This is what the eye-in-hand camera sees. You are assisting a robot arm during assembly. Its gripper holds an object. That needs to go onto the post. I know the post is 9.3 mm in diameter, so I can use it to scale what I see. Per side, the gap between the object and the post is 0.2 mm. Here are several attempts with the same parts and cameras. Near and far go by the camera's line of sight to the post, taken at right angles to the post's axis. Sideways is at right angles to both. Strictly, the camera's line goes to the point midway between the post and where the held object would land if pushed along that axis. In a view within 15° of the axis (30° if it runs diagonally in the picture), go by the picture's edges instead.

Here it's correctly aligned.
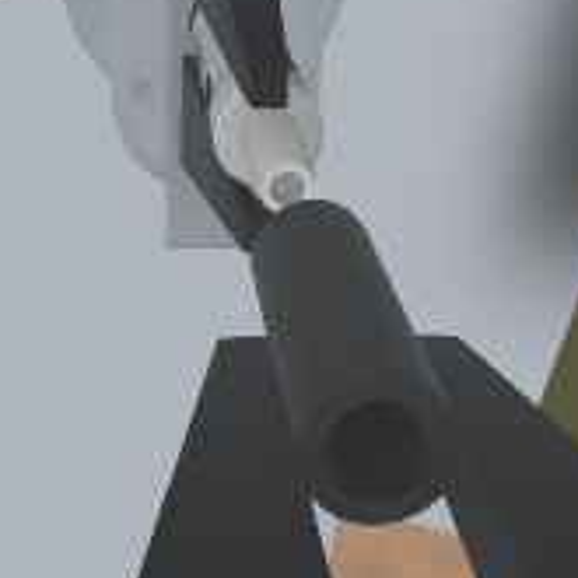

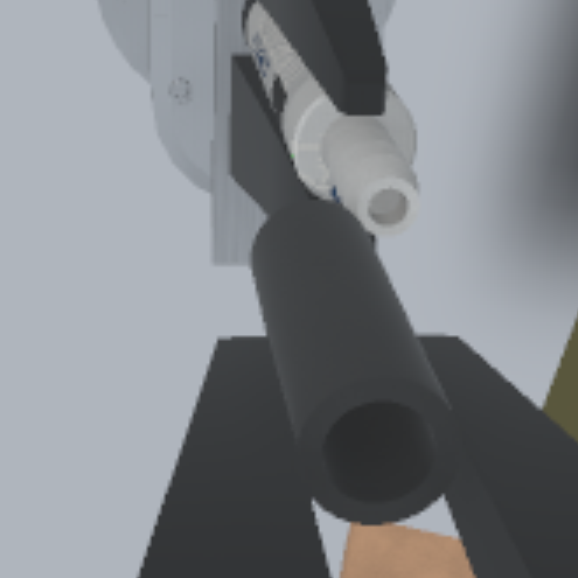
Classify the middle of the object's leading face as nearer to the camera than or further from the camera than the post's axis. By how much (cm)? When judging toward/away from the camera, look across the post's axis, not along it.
Further, 0.1 cm
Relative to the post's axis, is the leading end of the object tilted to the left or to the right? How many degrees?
0°

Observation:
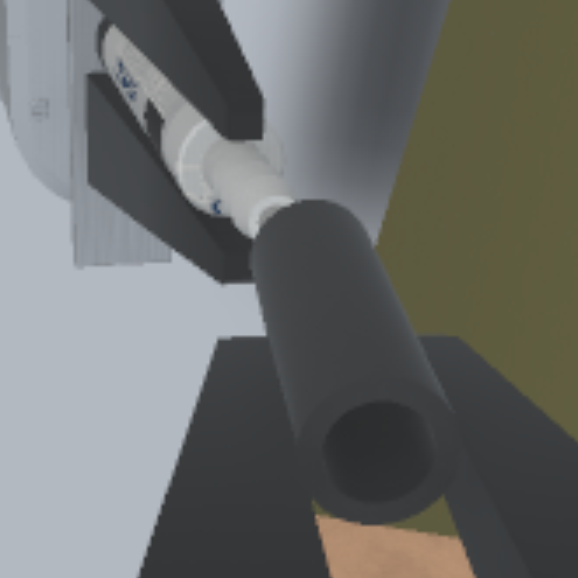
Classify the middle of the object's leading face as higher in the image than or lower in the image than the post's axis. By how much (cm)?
Higher, 0.4 cm
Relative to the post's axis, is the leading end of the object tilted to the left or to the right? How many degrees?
Right, 8°

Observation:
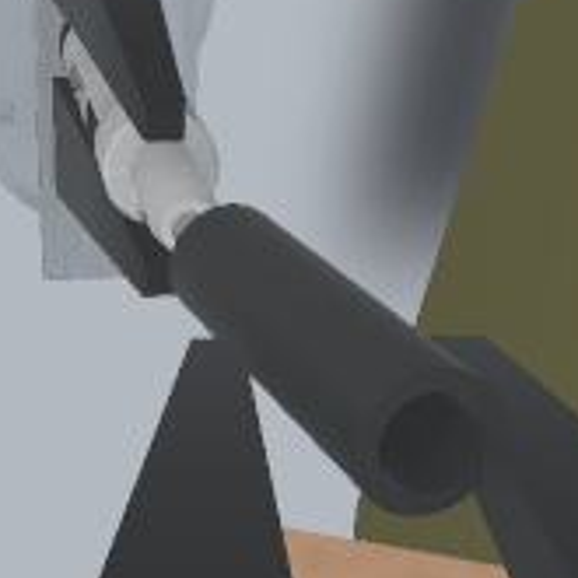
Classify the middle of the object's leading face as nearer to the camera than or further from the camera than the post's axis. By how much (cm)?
Further, 0.1 cm
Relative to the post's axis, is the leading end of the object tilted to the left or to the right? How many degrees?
Left, 9°

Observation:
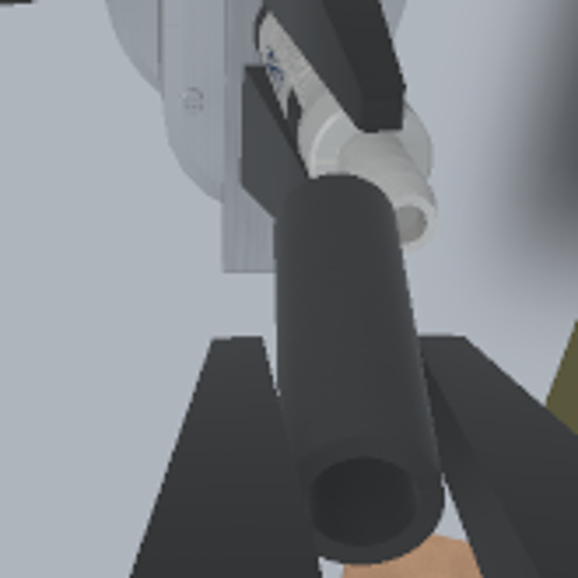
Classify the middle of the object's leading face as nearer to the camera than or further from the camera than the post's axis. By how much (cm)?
Nearer, 0.5 cm
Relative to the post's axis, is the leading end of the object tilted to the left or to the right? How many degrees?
Right, 8°

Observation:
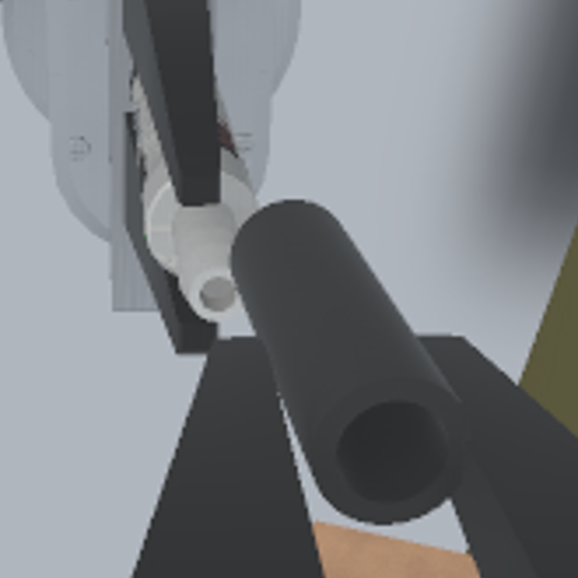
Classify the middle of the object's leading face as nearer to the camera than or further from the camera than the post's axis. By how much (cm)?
Nearer, 0.6 cm
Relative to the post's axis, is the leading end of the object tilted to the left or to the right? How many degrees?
Left, 3°

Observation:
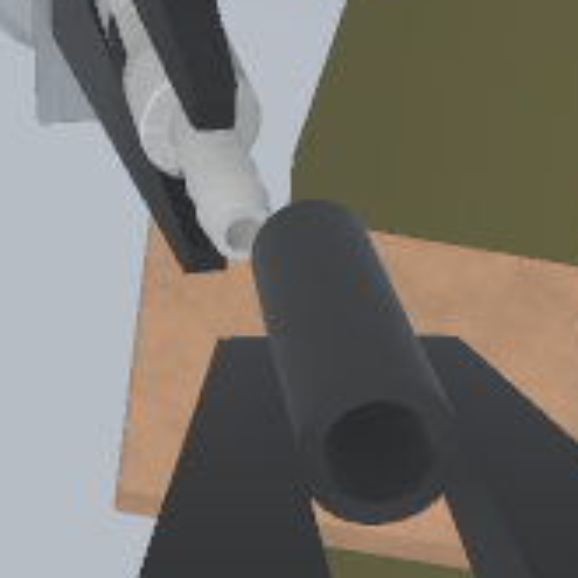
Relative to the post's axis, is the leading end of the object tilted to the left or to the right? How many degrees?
Right, 2°

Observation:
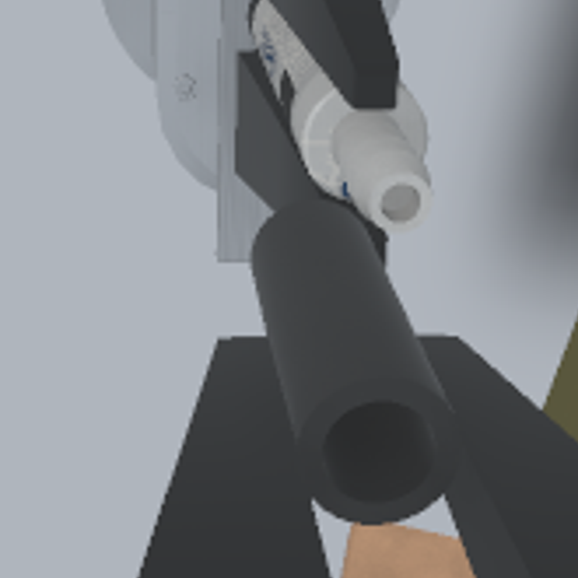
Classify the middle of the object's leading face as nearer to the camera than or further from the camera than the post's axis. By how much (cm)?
Further, 0.1 cm
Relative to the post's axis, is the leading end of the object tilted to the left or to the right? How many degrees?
0°
